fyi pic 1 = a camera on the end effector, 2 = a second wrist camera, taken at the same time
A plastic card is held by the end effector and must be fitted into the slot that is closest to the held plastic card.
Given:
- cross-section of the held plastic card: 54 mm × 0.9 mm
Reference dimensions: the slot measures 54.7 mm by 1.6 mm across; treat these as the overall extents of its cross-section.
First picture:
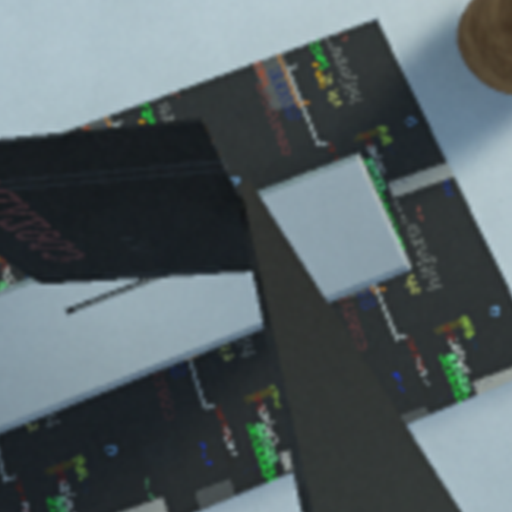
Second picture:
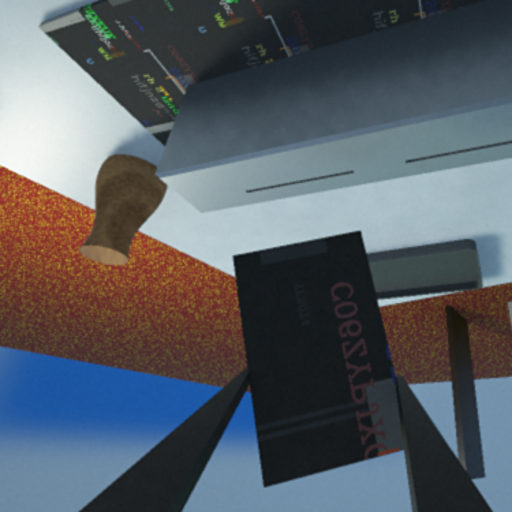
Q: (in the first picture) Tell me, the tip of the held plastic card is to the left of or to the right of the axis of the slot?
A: Left

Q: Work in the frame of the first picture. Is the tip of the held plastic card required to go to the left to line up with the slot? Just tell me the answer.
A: No

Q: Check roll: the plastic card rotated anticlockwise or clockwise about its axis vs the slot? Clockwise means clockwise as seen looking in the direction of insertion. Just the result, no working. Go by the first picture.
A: Clockwise

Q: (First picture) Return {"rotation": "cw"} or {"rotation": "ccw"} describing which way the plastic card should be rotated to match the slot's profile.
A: {"rotation": "ccw"}

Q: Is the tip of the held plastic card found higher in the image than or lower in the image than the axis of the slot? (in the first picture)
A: Lower

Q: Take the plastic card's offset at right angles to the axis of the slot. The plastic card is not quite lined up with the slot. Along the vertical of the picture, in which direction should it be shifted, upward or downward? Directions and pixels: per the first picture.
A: Upward

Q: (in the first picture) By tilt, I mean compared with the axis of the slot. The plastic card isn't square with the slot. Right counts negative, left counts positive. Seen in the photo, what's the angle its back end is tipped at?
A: 15°

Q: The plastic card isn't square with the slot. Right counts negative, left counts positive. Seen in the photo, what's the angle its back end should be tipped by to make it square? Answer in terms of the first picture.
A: -15°

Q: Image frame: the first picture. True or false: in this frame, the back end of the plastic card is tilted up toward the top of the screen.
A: True

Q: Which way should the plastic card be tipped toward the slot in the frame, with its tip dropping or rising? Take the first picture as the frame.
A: rising
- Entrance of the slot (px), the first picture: [164, 274]
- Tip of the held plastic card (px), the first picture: [154, 276]
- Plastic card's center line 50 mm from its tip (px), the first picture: [91, 211]
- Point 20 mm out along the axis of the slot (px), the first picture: [167, 271]
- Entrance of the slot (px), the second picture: [297, 182]
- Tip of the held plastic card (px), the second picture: [298, 242]
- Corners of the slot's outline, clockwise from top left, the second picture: [246, 190], [351, 170], [352, 173], [248, 192]
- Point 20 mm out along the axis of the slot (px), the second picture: [293, 218]
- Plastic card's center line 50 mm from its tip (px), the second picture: [320, 364]
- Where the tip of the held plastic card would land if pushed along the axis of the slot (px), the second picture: [305, 180]
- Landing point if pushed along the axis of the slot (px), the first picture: [150, 279]

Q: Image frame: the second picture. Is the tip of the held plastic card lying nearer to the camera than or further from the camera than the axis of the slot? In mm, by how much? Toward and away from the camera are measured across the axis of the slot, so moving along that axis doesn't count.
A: Nearer, 2 mm

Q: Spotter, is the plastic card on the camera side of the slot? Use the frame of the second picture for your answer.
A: Yes

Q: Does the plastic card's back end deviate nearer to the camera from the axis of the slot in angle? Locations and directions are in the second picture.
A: No

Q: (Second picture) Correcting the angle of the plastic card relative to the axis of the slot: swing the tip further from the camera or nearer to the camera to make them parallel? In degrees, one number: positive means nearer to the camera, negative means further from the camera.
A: -9
